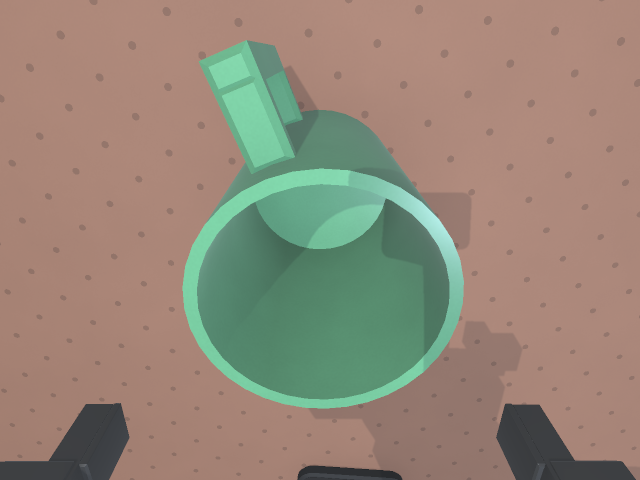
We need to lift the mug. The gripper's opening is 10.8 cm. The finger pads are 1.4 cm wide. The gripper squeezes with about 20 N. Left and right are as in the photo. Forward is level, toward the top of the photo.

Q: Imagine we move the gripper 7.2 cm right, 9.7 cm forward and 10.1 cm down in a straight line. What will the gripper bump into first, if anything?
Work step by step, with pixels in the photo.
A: Path of the gripper's tip: [313, 419] to [486, 52]
Height above the table: 10.3 cm to 0.2 cm
After 4.9 cm, a finger hits the mug at [199, 286].
Answer: The mug
